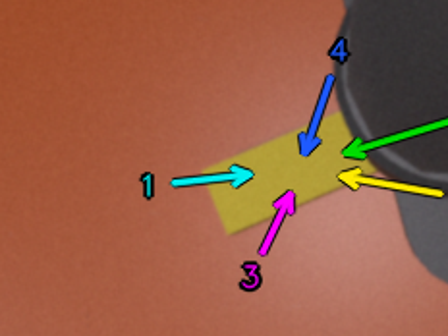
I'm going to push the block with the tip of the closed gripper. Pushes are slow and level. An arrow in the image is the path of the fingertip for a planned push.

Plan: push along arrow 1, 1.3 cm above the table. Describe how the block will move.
It slides along with almost no turn.
